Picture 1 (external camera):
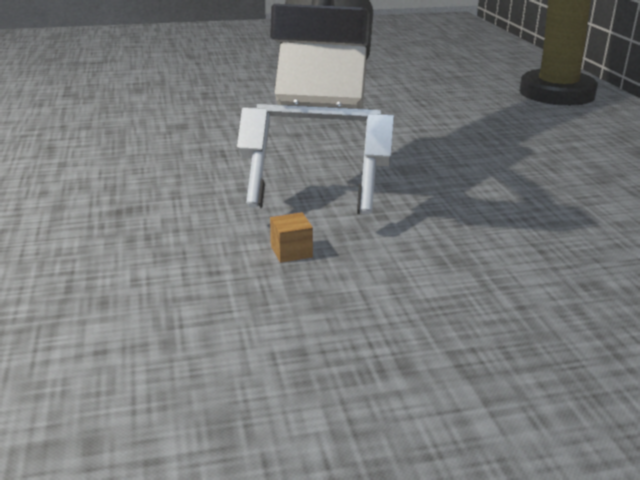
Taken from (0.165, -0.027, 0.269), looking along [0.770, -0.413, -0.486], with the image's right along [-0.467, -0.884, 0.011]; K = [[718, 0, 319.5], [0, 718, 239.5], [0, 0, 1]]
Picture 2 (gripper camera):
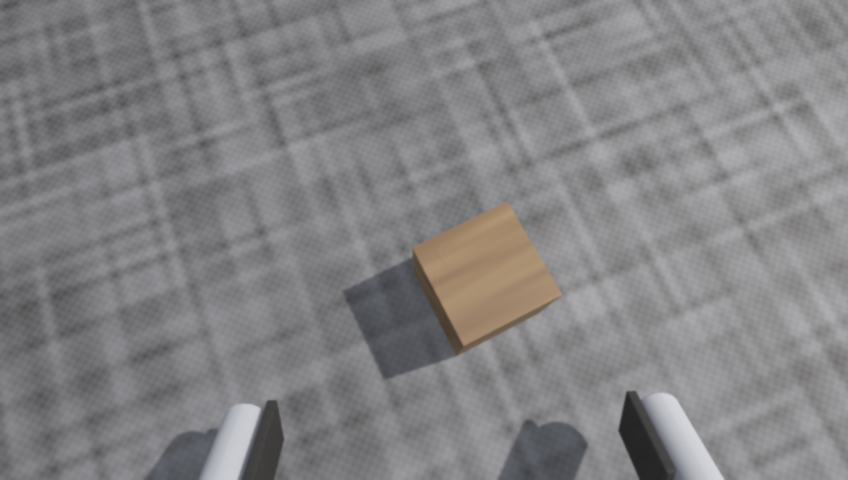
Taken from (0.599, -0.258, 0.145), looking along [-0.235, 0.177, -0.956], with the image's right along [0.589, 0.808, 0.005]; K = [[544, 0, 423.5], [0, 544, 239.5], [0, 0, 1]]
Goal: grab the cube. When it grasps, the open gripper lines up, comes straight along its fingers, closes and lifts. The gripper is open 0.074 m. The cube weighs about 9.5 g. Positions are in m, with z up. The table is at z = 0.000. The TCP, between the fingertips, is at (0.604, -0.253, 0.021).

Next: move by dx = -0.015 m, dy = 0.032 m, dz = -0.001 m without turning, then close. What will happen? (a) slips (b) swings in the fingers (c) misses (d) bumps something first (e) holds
e

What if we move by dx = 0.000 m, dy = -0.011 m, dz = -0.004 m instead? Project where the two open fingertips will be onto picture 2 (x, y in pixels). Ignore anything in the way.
(242, 450) and (576, 441)
